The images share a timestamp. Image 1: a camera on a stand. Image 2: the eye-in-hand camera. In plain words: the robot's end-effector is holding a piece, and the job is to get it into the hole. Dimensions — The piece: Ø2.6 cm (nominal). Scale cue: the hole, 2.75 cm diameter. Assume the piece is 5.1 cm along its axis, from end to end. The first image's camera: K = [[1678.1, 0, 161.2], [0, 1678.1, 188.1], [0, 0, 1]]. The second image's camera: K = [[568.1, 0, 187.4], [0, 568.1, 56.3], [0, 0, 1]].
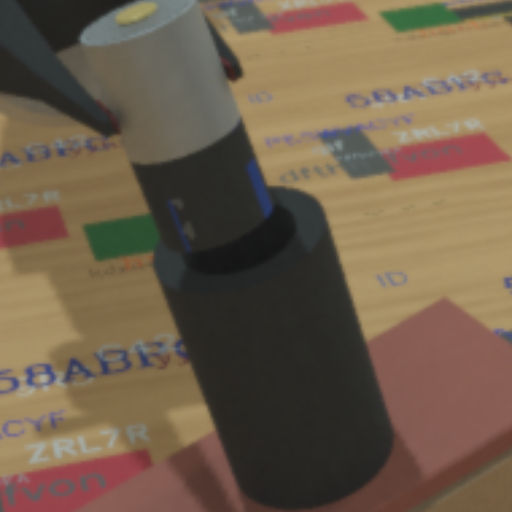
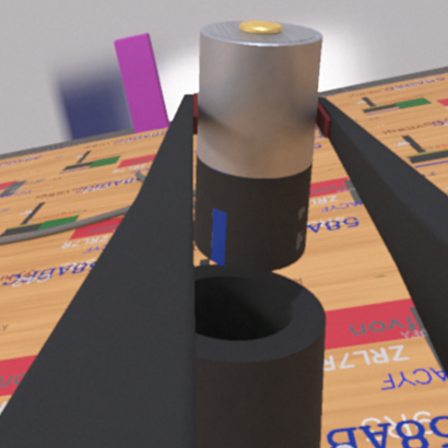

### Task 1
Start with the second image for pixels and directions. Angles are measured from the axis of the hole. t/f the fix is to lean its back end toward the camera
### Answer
false
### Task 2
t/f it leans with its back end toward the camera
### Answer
true
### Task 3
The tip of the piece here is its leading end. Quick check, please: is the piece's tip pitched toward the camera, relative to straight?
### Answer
No
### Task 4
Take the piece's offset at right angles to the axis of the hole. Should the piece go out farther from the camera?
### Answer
No
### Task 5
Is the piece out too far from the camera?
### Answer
Yes
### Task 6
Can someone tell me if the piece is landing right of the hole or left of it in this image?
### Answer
It's landing right of it.
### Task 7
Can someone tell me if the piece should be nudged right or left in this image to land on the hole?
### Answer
It should be nudged left.
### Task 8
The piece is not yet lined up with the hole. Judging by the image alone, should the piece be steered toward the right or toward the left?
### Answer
Toward the left
